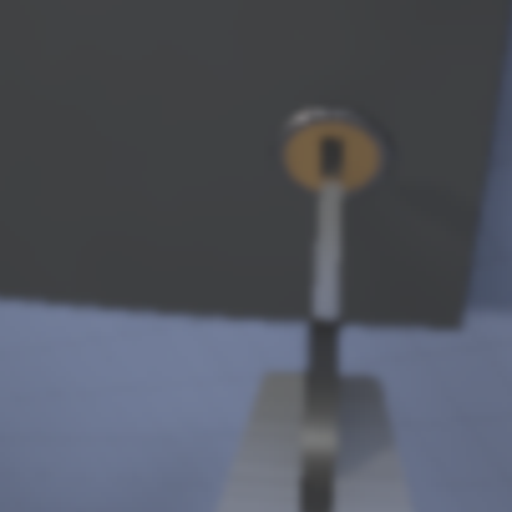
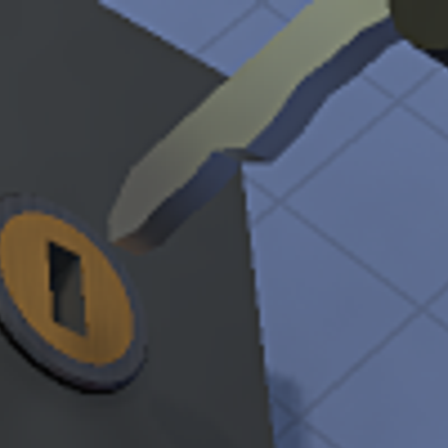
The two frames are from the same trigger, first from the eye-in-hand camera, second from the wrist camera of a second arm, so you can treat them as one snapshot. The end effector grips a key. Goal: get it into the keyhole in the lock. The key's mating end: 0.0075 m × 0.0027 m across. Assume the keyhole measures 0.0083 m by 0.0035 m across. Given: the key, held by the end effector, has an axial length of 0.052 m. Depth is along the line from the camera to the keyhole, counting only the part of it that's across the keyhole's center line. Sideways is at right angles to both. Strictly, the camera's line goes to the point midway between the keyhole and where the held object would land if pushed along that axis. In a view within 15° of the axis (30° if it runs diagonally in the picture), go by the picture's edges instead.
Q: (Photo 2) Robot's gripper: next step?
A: It's lined up and straight, so guide it straight in.
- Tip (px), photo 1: [331, 188]
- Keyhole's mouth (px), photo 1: [331, 158]
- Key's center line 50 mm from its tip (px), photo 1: [317, 480]
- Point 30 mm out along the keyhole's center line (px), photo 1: [324, 308]
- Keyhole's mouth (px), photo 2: [66, 288]
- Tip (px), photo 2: [123, 237]
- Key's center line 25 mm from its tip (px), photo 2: [350, 33]
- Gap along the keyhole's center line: 7 mm
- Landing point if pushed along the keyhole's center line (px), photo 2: [67, 287]
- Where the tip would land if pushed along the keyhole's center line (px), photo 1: [332, 157]
